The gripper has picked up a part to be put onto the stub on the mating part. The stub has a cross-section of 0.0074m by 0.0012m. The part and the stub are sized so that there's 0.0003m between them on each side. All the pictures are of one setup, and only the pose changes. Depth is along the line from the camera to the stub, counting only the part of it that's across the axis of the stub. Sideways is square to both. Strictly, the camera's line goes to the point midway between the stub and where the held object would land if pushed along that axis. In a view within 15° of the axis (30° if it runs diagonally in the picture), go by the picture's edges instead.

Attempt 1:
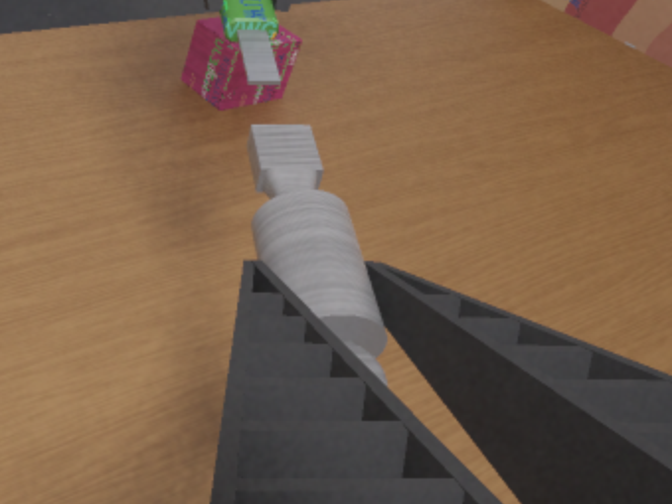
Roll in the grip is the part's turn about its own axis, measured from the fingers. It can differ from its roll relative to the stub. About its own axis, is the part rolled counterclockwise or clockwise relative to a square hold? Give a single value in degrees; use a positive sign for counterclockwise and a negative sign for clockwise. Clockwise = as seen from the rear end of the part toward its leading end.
0.0

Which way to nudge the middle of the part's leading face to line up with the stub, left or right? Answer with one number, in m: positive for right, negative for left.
0.0000

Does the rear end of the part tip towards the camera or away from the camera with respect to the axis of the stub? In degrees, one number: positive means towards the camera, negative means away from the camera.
0.0

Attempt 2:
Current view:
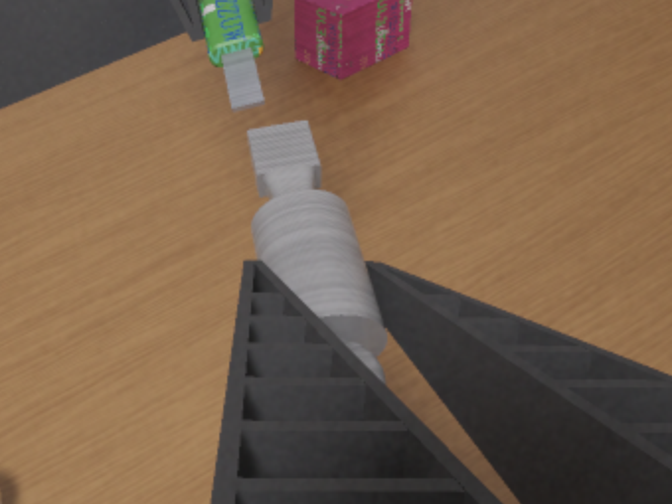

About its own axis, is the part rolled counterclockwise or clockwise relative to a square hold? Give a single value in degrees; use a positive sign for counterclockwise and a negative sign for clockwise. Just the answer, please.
+14.0

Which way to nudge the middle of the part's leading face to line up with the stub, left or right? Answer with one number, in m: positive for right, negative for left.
-0.0047

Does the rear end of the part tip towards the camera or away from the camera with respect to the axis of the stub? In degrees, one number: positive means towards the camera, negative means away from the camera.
0.0

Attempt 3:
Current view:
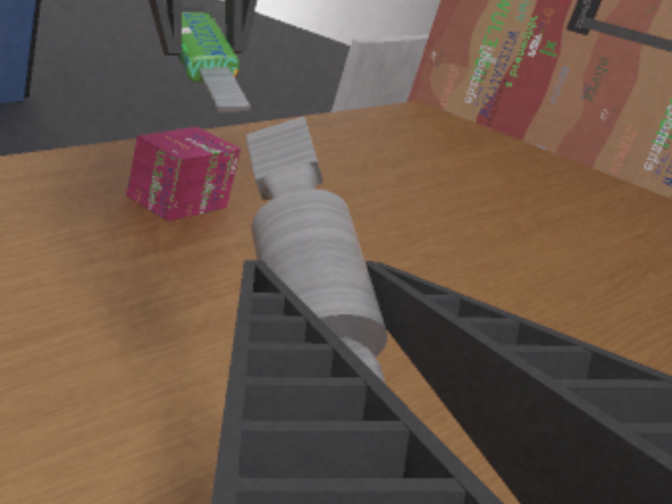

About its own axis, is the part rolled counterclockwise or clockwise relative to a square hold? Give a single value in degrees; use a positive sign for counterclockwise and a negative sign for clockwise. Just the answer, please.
+24.9

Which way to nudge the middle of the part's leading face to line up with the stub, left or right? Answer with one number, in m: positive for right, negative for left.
-0.0053

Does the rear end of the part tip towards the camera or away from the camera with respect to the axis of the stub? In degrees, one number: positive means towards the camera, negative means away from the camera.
-6.2
